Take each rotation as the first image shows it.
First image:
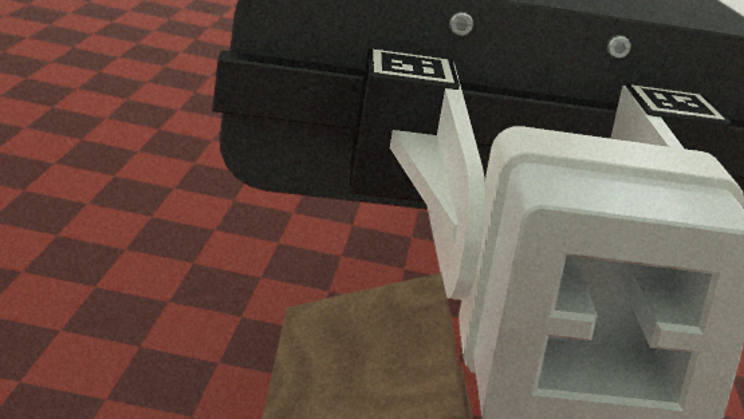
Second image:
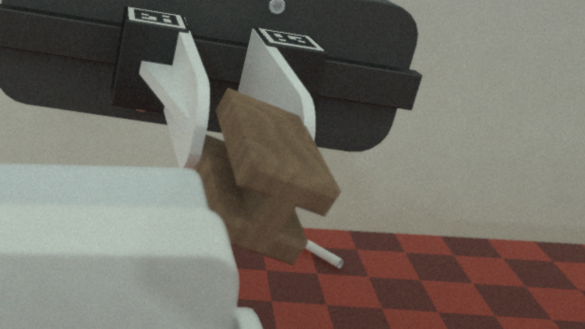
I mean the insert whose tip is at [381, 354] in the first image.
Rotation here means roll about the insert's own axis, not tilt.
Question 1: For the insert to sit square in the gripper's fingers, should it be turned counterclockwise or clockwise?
Clockwise
